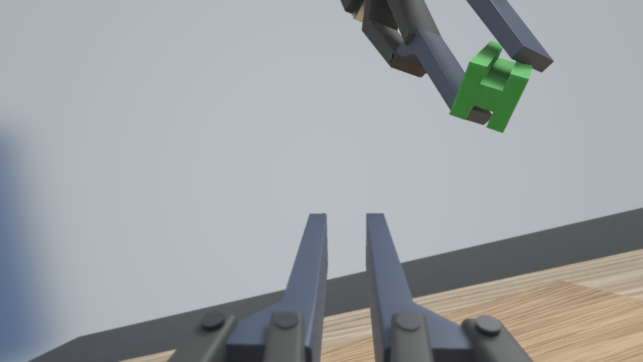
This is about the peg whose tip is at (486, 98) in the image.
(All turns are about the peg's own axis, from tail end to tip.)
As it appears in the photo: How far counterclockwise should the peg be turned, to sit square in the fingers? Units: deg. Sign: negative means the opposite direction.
-23

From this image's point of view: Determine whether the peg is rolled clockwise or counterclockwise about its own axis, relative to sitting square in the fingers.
counterclockwise

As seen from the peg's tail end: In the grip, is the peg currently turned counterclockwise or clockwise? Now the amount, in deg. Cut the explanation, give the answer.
clockwise, 23 degrees

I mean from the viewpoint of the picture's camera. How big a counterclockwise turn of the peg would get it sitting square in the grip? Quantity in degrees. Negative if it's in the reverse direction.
-23
